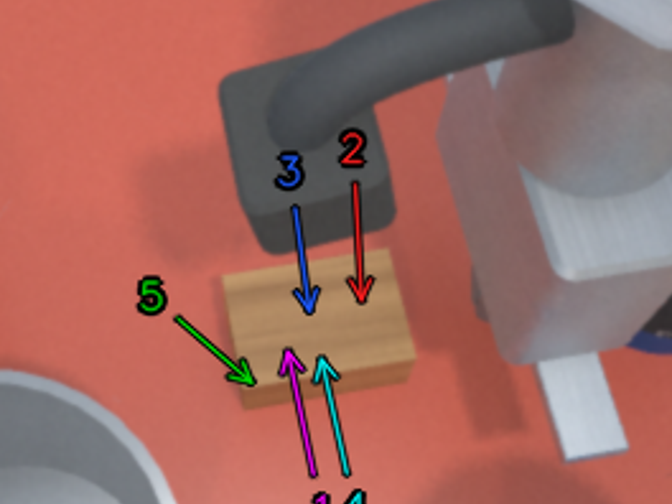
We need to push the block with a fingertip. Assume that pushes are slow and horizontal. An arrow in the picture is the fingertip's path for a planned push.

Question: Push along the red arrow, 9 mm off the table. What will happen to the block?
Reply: It slides, and turns clockwise by about 30° (seen from above).
